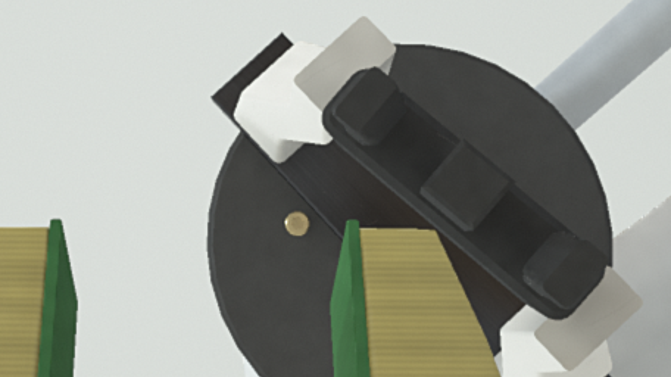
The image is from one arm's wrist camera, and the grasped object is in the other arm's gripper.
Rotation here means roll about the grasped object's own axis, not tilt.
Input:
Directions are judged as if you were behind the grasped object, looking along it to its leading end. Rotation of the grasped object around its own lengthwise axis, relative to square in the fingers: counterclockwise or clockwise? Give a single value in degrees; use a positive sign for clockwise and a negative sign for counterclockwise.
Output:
+6

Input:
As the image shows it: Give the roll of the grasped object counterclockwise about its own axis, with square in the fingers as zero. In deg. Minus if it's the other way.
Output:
+6

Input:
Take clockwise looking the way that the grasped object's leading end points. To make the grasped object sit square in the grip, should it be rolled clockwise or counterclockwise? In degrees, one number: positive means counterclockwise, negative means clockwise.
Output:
+6

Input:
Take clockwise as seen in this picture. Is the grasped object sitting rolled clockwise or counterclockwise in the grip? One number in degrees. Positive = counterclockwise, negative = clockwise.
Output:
+6
